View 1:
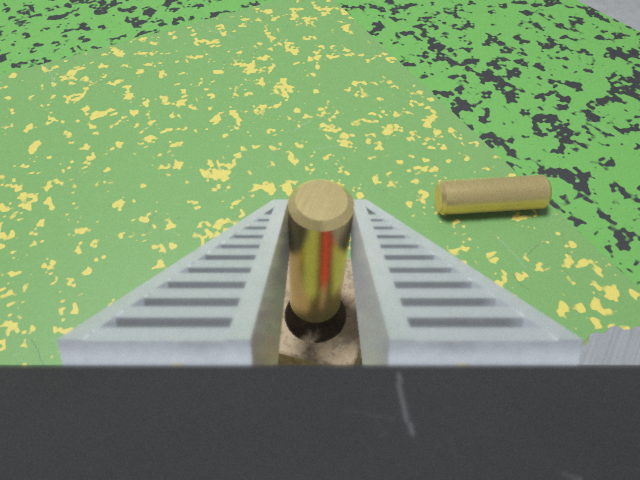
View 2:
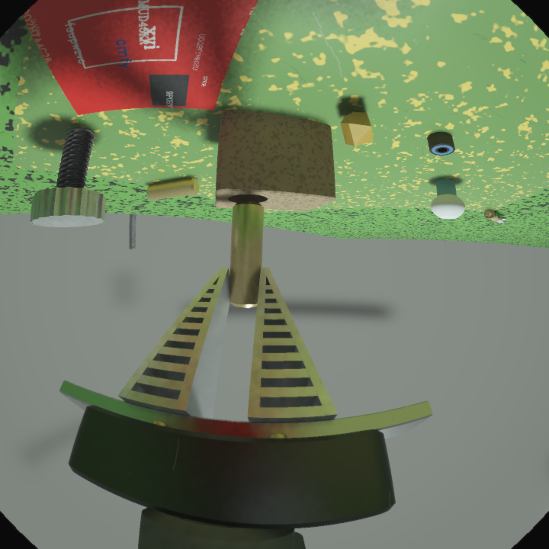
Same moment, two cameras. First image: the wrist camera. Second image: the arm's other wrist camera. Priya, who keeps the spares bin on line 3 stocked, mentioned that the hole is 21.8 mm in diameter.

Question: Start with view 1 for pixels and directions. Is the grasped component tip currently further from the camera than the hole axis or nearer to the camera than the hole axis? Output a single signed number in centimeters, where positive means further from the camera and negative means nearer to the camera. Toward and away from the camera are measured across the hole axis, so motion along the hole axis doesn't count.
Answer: 0.4
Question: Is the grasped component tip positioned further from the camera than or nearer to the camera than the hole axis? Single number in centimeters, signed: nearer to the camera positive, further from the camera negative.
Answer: -0.4
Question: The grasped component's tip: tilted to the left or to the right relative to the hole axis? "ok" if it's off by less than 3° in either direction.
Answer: ok
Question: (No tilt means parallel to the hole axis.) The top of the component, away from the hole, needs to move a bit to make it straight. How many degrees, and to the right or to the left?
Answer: 2° to the left
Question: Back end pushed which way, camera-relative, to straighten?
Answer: Away from the camera.
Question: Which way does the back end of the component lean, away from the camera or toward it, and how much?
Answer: Toward the camera, 2 degrees.
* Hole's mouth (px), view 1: (315, 314)
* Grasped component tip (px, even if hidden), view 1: (315, 302)
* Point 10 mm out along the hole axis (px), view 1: (315, 300)
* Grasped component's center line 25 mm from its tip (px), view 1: (317, 264)
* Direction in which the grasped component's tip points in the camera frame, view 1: [-0.04, 0.57, 0.82]
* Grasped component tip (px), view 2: (248, 204)
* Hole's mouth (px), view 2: (247, 199)
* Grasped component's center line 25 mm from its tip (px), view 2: (246, 248)
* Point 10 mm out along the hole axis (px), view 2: (247, 217)
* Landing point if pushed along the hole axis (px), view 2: (248, 200)
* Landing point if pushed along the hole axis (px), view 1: (315, 305)
